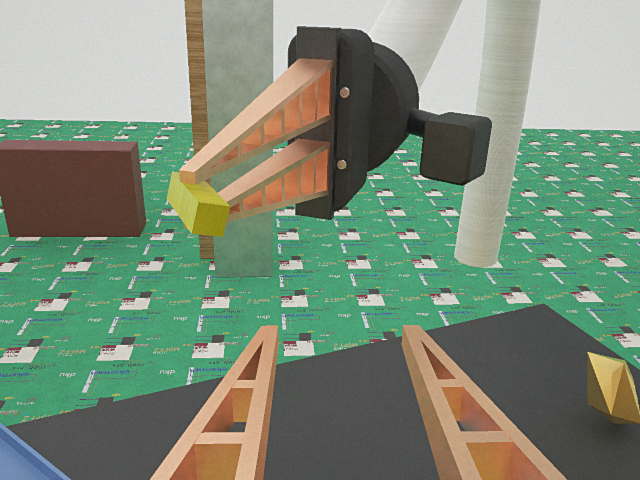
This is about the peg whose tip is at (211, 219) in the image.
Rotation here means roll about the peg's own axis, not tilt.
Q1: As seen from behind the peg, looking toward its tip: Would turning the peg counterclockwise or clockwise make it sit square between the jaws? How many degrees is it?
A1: Clockwise, 16°
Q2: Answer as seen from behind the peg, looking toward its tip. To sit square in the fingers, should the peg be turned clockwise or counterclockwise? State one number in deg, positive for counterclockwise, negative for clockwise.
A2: -16
